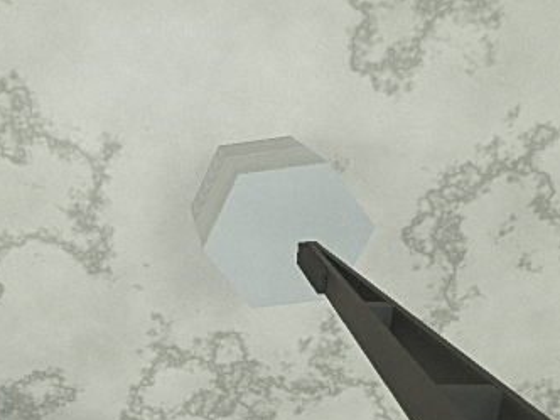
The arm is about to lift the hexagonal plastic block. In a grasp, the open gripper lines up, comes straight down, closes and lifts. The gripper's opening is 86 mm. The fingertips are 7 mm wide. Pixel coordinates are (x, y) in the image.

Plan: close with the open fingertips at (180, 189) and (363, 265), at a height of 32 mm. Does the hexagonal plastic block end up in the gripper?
Yes
